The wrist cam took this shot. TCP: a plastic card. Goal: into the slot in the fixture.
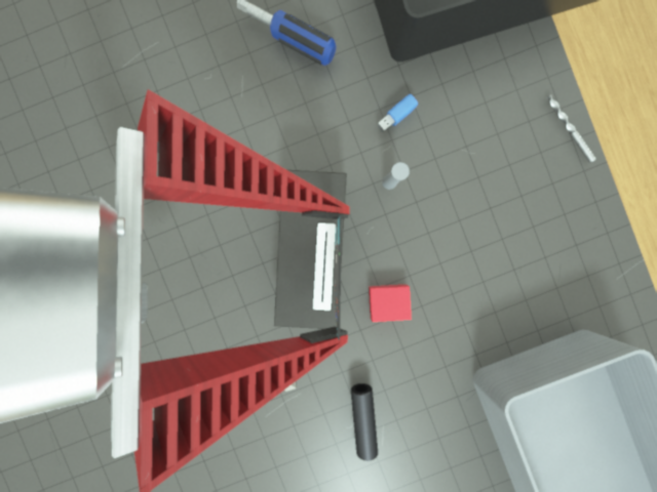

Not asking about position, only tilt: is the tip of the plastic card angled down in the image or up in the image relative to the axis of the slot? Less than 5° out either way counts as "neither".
neither
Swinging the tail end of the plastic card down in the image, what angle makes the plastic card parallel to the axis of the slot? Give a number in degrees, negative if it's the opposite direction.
+2
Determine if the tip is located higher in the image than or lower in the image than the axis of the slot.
Higher
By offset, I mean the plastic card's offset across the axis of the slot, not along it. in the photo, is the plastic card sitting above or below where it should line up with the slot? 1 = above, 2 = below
1
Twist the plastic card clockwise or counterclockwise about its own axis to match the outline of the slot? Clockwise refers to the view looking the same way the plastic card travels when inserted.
Clockwise
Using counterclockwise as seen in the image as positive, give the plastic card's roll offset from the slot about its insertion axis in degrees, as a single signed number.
3
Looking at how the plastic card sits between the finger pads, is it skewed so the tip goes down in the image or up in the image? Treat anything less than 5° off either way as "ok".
ok
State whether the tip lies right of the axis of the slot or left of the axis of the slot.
Right
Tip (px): [335, 264]
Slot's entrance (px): [324, 266]
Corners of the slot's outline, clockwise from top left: [325, 231], [327, 232], [323, 301], [321, 301]
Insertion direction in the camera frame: [0.01, -0.02, 1.00]
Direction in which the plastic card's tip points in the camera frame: [0.00, 0.01, 1.00]
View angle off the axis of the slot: 6°
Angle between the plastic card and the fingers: 51°
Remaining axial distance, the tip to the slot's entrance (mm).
Can't tell exactly from nearly end-on: probably 0 to 17 mm. A side view would settle it.
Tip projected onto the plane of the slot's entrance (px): [335, 263]
